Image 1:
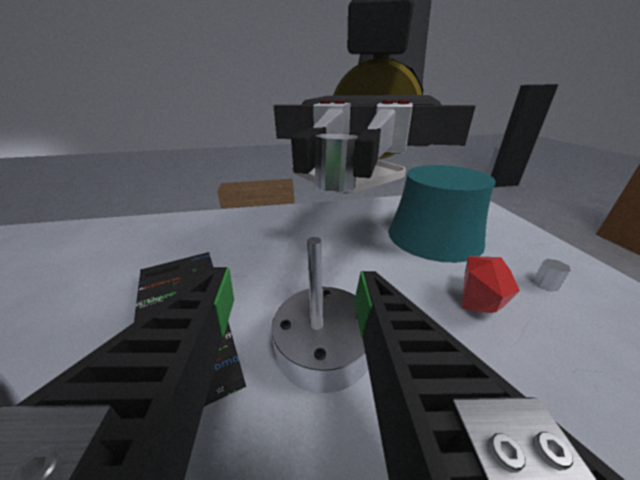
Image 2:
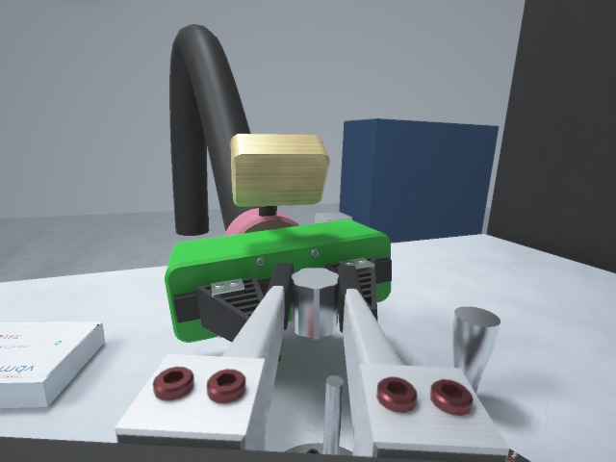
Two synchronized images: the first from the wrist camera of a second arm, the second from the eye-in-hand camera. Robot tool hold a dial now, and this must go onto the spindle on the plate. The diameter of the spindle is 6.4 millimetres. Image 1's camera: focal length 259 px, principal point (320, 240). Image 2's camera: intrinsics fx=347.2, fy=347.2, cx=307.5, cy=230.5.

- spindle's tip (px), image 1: (314, 240)
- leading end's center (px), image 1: (334, 186)
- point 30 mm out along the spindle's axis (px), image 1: (311, 171)
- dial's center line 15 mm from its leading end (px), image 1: (337, 145)
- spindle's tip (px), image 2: (334, 381)
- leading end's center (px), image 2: (314, 325)
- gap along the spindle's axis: 24.0 mm
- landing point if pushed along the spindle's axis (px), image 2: (312, 386)
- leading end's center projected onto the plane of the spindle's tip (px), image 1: (334, 239)

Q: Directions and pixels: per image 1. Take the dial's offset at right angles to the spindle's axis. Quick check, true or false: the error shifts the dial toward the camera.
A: False

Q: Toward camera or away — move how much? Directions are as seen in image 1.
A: 1.0 mm toward the camera.

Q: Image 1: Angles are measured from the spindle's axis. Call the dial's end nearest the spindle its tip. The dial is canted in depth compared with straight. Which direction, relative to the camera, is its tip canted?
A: Toward the camera

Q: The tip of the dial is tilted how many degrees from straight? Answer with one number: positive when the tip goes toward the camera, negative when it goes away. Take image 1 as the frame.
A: +3°

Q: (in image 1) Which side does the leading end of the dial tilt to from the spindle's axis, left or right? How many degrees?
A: left, 3°
